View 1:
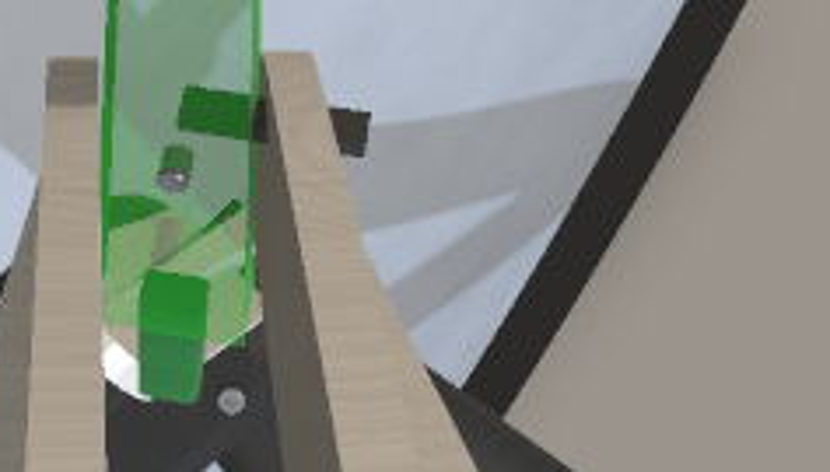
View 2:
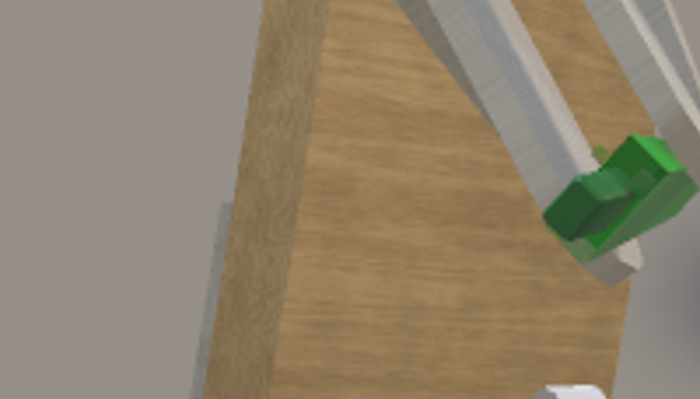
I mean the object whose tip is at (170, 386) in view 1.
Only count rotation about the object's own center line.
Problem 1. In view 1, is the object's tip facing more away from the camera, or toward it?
away

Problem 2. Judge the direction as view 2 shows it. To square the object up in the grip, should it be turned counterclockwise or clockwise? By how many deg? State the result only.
14 degrees clockwise

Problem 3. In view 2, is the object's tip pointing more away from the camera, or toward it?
toward
